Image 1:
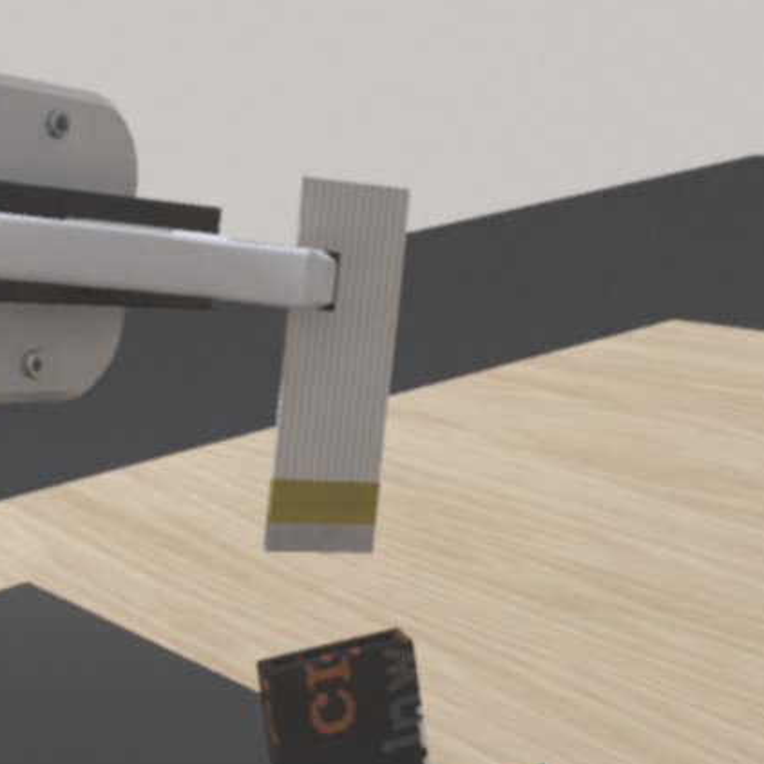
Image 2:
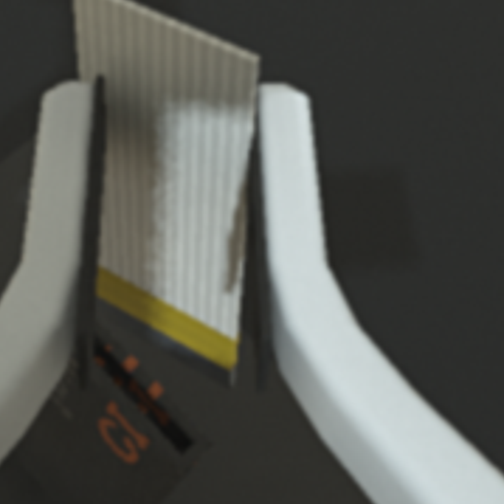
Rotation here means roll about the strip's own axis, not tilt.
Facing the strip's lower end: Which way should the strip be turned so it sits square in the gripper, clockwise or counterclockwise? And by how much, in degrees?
clockwise, 30°
